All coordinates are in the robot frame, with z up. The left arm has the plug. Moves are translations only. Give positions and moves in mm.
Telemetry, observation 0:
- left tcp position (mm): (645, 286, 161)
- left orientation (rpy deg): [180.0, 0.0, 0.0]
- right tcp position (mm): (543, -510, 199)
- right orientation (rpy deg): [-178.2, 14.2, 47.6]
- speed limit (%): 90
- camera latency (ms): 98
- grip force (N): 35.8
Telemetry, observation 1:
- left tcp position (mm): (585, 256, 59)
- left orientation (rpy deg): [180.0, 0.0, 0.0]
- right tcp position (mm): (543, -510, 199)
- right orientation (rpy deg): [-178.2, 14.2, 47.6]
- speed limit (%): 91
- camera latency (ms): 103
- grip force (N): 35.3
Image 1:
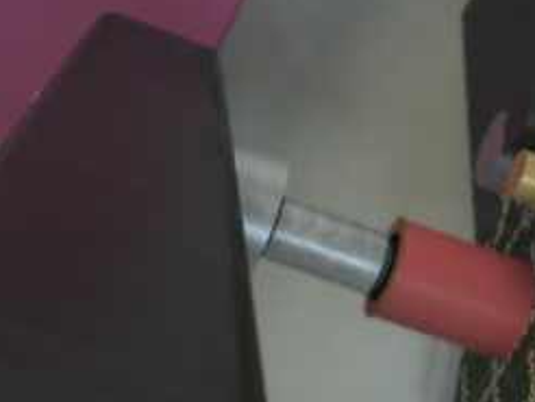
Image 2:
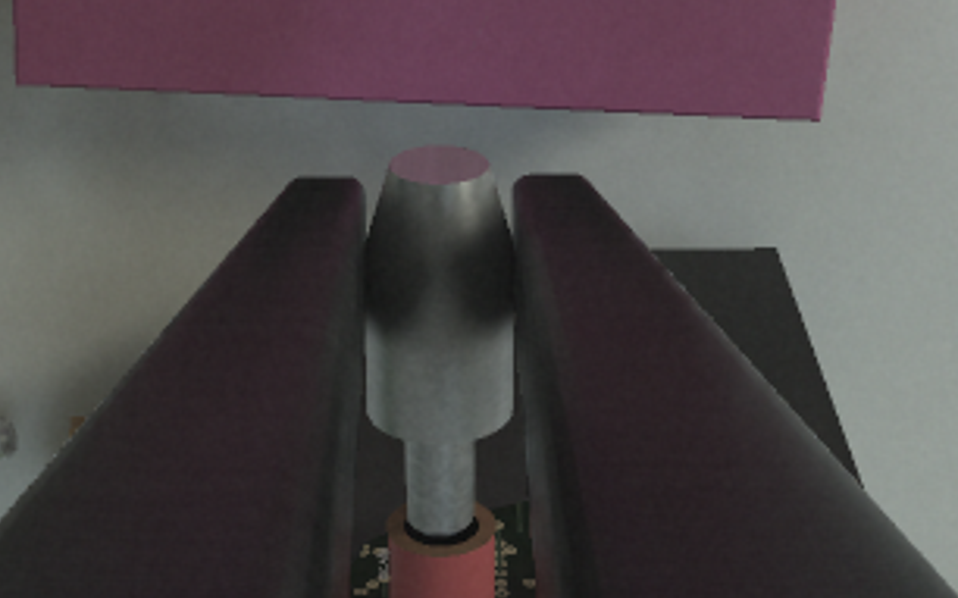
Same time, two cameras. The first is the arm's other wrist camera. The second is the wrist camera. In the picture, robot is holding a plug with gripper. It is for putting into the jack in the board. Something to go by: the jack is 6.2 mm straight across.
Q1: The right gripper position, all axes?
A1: (543, -510, 199)
